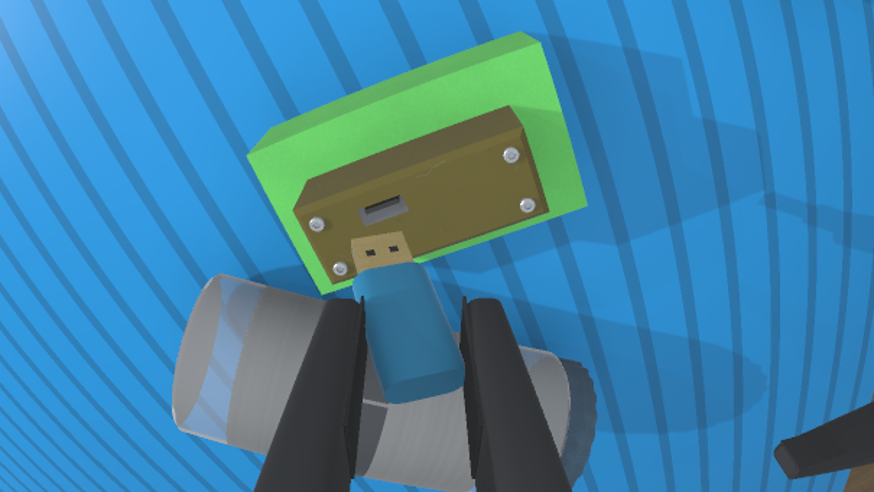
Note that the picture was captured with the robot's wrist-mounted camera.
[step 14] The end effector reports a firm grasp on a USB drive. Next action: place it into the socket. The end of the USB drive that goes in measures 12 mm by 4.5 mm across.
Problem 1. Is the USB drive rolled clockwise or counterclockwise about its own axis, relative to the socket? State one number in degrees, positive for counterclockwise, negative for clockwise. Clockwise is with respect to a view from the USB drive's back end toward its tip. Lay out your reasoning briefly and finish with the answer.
Across its tip, its midline runs from (351, 245) to (401, 237)
Matched to the socket, that would run from (353, 252) to (400, 230)
So it's rolled about 21° clockwise
=> -21
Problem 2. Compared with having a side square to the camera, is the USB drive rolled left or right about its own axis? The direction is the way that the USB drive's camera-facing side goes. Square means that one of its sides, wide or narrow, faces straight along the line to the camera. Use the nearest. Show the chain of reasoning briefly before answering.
Across its tip, its midline runs from (351, 245) to (401, 237)
Square to the camera, that would run from (352, 250) to (401, 233)
So it's rolled about 13° right
=> Right
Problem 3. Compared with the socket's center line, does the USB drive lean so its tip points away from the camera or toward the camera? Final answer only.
Toward
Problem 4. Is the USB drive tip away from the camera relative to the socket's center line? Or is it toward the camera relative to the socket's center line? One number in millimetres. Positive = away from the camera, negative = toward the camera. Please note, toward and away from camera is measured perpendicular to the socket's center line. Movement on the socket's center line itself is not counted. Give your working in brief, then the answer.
Tip at (376, 241), socket at (382, 210)
Gap along the axis ≈ 21.0 mm
Pushed straight in, it lands at (381, 203)
Its miss has a component of 6.7 px toward the camera
Scale that way ≈ 3.39 px/mm
Offset = 6.7 / 3.39 = 2.0 mm
=> -2.0
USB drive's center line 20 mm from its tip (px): (398, 305)
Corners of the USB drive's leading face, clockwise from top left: (350, 238), (401, 230), (401, 244), (351, 252)
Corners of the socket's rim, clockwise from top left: (357, 210), (401, 194), (408, 211), (365, 226)
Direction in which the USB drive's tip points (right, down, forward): [-0.26, -0.63, 0.73]
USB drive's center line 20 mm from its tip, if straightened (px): (369, 289)
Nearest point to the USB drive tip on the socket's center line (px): (377, 249)
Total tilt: 21 degrees
